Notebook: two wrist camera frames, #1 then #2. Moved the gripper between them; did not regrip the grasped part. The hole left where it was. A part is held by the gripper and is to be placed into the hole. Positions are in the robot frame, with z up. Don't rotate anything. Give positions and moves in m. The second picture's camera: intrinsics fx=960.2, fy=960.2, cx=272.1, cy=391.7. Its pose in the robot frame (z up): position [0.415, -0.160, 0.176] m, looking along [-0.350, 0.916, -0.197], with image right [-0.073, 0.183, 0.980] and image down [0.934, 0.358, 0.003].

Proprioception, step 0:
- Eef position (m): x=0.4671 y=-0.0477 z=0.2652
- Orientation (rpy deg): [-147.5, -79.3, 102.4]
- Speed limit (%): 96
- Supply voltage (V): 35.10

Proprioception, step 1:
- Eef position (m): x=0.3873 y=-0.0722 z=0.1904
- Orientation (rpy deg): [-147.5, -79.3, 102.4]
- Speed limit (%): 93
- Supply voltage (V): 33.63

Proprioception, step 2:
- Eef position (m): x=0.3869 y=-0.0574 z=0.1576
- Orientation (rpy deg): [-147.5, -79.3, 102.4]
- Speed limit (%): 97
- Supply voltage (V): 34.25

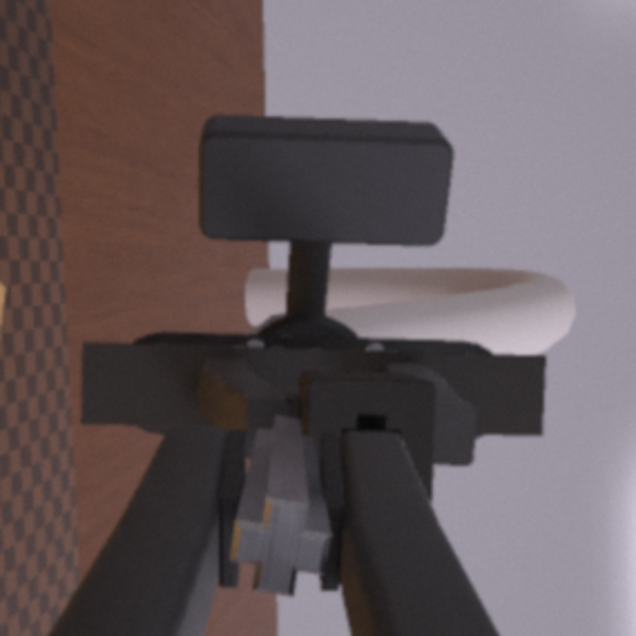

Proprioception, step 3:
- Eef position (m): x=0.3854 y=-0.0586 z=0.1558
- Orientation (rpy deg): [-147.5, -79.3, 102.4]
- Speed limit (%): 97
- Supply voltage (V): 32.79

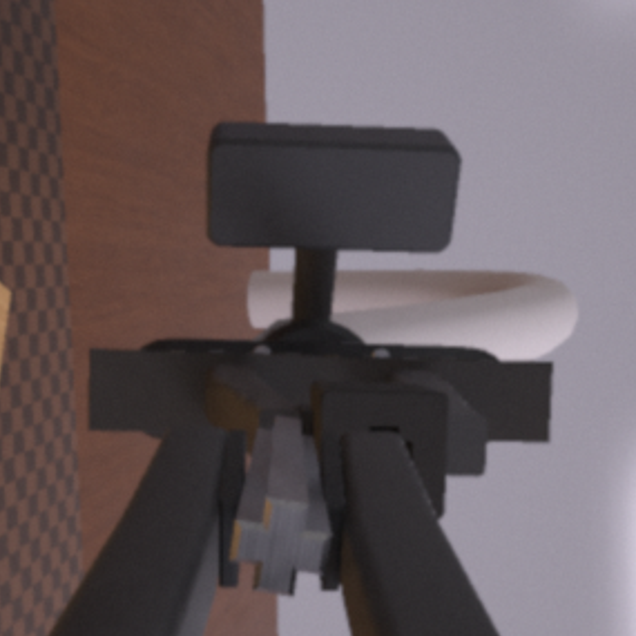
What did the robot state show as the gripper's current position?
x=0.3854 y=-0.0586 z=0.1558
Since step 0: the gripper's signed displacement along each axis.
x=-0.0817 y=-0.0109 z=-0.1094
